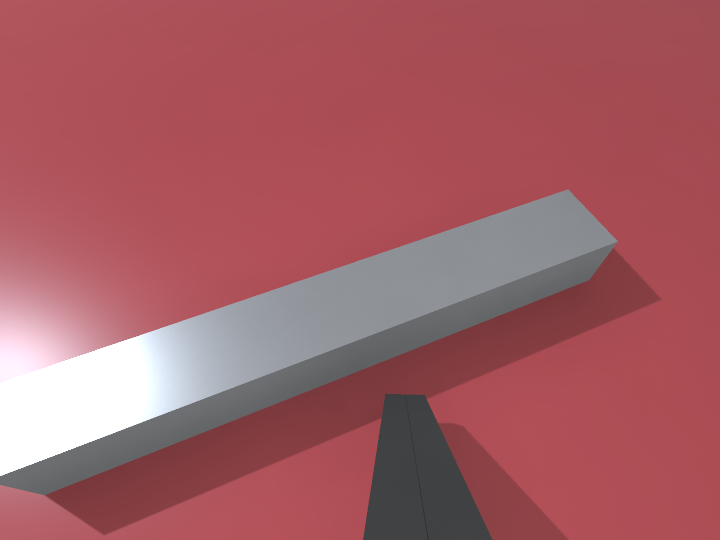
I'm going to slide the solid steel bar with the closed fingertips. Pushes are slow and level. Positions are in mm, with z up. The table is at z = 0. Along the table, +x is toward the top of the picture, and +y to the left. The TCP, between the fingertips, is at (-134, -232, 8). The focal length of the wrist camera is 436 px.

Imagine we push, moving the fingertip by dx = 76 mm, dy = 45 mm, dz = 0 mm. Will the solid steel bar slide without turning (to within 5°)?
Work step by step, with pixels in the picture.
The push goes from (403, 413) to (290, 238).
In the picture, it goes mostly up.
The center of mass is at (336, 324). Projected to the push's height, it's at (337, 330).
The push's line passes right of the center of mass.
Pushing up, right of the center of mass, turns it counterclockwise.
Answer: No.
